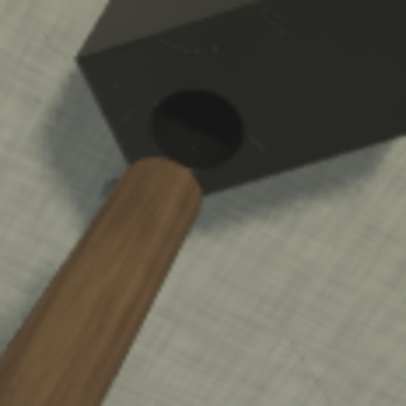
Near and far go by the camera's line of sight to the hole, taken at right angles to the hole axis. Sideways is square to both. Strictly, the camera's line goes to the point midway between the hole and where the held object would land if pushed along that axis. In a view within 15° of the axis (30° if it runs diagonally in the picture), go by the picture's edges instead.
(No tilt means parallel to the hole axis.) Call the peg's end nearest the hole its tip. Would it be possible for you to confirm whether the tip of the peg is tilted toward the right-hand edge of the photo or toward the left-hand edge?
It is tilted toward the right-hand edge.
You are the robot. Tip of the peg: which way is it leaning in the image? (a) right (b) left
a
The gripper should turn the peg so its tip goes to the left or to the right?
So the tip goes to the left.
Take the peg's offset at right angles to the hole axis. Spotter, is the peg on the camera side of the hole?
Yes
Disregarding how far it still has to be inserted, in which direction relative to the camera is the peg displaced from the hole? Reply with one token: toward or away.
toward
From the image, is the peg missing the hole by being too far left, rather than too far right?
Yes
